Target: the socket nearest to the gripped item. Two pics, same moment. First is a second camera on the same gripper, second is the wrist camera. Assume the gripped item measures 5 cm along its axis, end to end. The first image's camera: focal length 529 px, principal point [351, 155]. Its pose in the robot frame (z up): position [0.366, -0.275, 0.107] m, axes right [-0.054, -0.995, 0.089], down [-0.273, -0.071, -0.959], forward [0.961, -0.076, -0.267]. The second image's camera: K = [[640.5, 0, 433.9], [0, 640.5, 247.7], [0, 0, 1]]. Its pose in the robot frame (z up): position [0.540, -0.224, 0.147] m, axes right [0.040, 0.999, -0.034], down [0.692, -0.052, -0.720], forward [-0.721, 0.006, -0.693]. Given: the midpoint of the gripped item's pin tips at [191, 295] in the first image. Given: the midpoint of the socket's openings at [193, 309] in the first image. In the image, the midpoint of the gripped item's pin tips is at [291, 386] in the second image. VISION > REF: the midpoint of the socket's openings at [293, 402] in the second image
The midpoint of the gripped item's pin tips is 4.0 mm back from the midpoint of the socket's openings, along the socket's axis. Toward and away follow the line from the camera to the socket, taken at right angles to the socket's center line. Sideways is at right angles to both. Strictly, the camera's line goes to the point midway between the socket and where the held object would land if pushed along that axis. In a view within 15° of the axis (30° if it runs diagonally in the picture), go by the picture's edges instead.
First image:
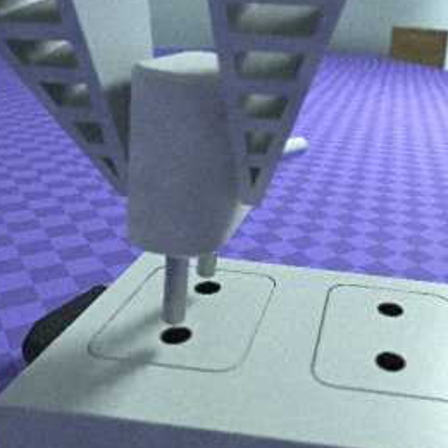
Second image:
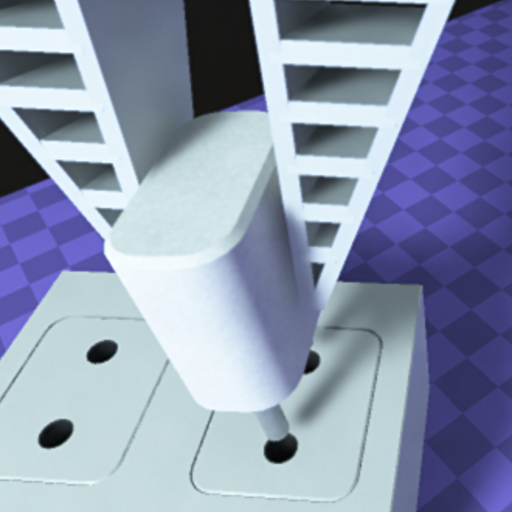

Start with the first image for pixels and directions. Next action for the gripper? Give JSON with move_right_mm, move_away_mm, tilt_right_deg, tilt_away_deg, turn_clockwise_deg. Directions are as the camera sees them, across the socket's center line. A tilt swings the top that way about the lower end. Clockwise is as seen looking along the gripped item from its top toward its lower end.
{"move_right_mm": 0.4, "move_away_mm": 0.9, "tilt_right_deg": -3, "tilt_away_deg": 1, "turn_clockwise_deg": 0}
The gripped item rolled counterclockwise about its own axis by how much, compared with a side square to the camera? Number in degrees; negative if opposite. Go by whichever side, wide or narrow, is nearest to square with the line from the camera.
-18
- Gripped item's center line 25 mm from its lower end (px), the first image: [198, 186]
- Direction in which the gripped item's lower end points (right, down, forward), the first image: [-0.14, 0.95, 0.27]
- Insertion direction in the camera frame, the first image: [-0.09, 0.96, 0.27]
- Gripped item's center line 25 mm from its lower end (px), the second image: [254, 298]
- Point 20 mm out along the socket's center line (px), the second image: [271, 337]
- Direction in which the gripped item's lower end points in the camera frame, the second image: [0.09, 0.72, 0.69]
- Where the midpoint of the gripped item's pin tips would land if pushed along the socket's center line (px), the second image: [295, 398]
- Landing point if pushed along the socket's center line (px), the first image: [191, 312]
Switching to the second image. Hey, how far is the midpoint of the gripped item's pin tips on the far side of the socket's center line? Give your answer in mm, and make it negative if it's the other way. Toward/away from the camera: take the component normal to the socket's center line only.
1
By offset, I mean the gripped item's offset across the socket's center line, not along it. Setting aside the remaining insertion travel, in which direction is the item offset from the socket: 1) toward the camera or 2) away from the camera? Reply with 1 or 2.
2
